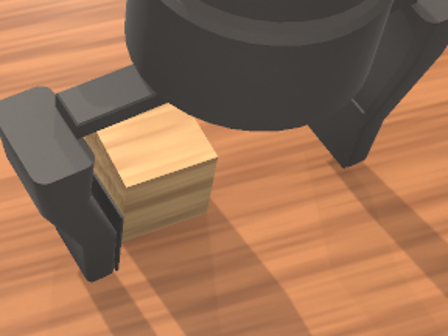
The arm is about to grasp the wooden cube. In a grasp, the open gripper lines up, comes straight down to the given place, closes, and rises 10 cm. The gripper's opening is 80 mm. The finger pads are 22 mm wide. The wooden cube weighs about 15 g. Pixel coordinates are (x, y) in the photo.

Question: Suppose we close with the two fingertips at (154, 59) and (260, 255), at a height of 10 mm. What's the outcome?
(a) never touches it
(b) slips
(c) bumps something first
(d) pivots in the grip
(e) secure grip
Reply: e
